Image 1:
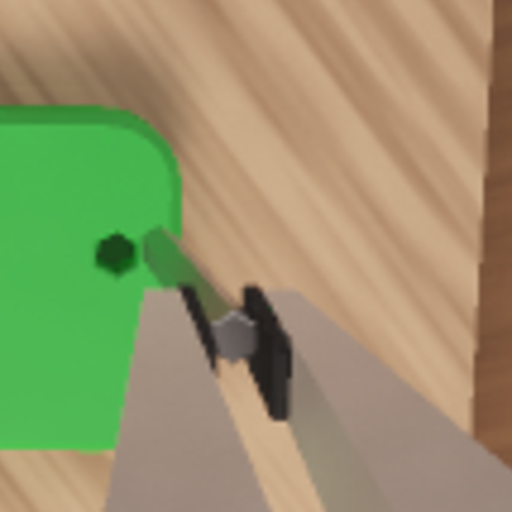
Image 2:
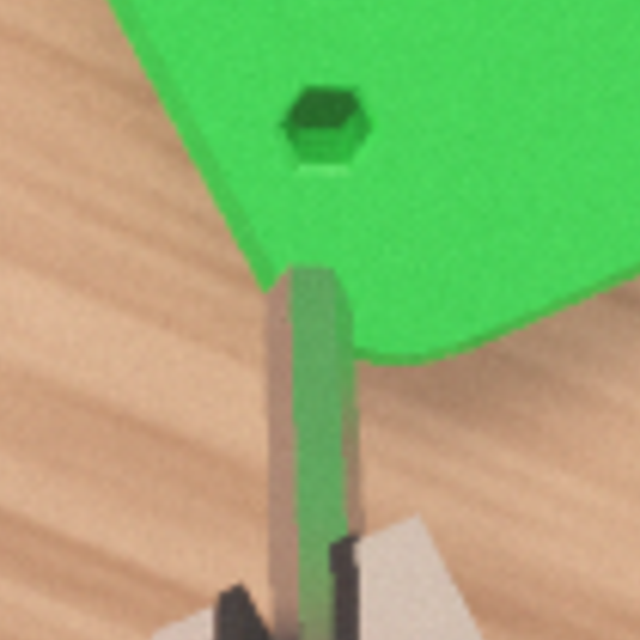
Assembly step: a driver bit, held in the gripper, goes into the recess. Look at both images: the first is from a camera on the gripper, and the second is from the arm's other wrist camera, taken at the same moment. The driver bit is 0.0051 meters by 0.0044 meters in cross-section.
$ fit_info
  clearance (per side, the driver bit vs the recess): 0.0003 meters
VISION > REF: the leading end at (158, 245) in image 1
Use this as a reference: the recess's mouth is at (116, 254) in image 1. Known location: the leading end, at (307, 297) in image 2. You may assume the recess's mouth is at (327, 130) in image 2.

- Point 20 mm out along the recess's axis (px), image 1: (131, 286)
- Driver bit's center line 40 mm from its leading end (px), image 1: (221, 323)
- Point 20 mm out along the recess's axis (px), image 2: (347, 269)
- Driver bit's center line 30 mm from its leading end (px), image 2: (318, 555)
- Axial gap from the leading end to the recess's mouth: 13.2 mm
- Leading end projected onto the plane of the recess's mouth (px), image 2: (296, 204)
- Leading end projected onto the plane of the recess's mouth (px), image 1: (146, 226)

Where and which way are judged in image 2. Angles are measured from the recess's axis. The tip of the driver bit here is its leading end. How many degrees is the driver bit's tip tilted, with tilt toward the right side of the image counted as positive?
2.2°

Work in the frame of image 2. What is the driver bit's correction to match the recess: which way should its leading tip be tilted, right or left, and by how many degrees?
Left, 2.2 degrees

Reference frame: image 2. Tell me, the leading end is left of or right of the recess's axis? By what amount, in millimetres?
Left, 2.5 mm

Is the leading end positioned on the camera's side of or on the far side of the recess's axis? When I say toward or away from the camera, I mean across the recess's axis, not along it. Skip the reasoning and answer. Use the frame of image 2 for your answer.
Far side
